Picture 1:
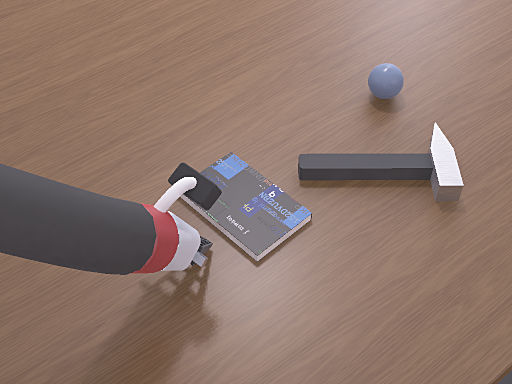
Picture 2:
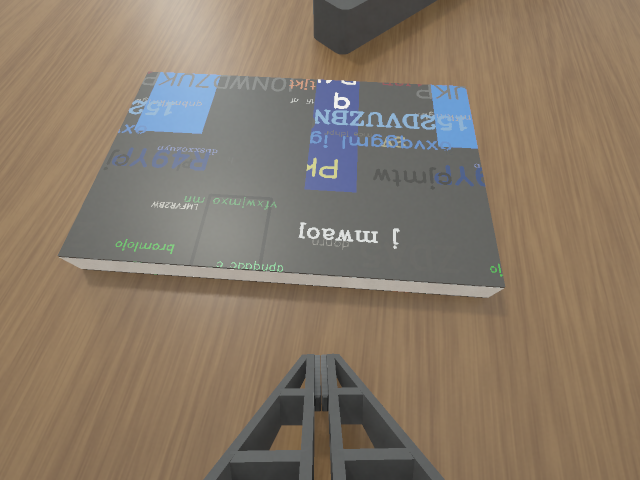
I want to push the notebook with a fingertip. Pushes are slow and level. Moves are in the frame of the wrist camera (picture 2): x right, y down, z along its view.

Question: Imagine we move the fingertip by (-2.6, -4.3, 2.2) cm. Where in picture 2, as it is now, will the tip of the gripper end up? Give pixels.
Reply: (251, 225)

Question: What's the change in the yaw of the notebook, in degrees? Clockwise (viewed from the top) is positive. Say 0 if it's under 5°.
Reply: 11

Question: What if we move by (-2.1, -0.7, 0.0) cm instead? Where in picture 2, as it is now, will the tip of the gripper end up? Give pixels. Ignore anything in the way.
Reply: (252, 339)

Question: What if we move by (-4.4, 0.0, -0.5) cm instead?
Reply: (171, 368)
